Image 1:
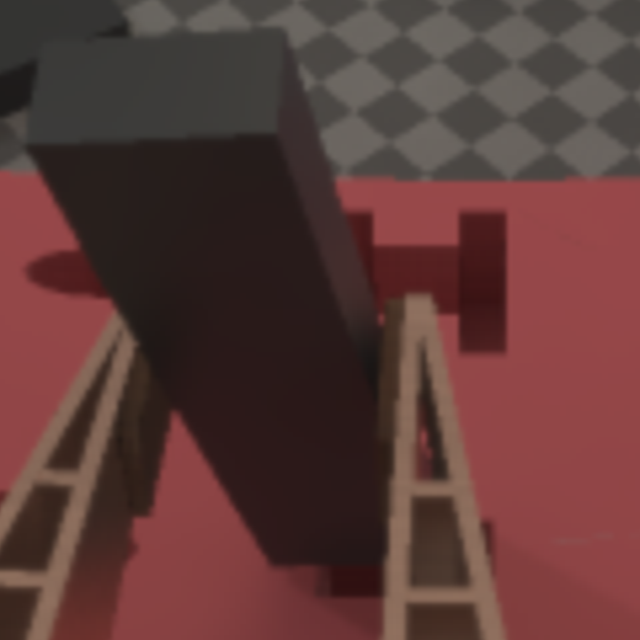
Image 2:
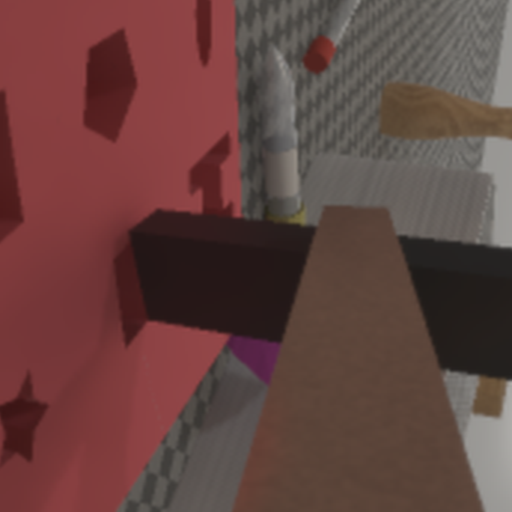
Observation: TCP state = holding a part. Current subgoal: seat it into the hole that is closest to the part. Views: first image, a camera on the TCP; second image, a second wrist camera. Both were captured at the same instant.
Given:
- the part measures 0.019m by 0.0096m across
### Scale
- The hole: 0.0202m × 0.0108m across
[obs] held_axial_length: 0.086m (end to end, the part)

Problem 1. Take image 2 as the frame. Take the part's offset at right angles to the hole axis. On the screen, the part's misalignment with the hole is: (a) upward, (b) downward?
(a) upward

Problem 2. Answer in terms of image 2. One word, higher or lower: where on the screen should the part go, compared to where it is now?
lower

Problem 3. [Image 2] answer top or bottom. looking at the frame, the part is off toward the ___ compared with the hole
top

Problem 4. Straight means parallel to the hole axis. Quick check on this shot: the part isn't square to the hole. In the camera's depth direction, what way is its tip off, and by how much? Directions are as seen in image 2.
Away from the camera, 11°

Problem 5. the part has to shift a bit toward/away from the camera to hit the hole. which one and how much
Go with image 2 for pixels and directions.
away, 1.8 mm

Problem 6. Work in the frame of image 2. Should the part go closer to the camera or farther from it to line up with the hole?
Farther

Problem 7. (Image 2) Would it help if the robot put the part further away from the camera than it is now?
Yes
